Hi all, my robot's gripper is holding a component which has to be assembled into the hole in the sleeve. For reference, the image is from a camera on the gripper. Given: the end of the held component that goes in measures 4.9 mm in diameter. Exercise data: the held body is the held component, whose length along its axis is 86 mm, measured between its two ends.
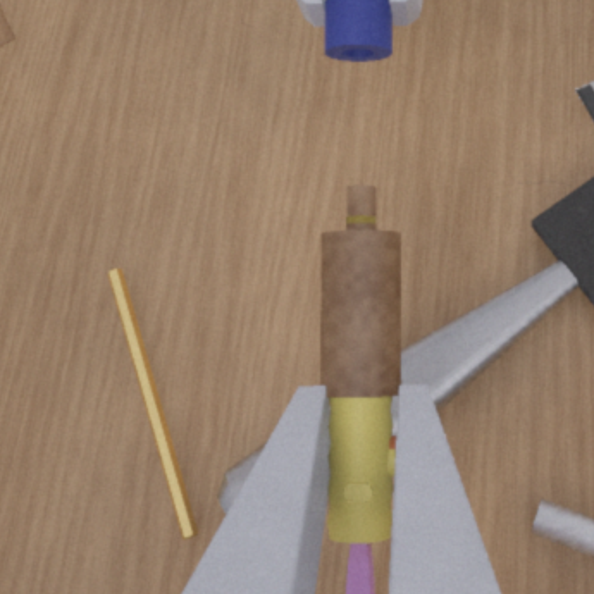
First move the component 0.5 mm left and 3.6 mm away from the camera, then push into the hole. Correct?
No. That move goes the wrong way. Move the component 0.5 mm left and 3.6 mm towards the camera. Then slide it straight in.
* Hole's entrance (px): (358, 53)
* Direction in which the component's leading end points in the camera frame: [-0.01, -0.98, 0.19]
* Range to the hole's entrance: 17.6 cm
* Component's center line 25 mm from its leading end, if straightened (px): (361, 339)
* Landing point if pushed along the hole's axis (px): (361, 58)
